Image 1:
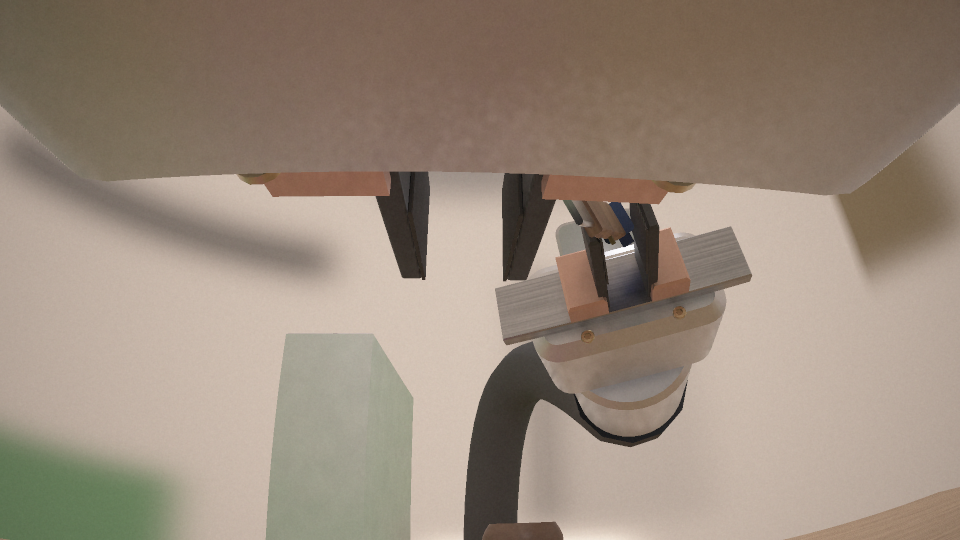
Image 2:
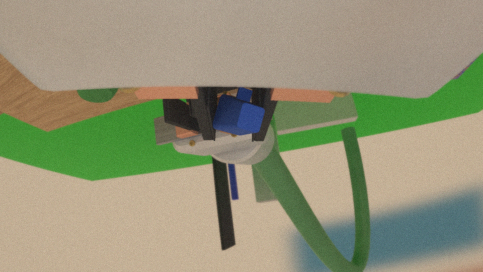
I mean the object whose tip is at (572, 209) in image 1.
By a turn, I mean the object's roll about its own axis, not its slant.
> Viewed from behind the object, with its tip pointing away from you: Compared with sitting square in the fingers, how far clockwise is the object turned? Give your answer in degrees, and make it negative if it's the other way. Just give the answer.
+15

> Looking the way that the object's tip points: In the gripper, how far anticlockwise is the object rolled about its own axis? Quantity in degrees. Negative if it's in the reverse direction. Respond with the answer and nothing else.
-15
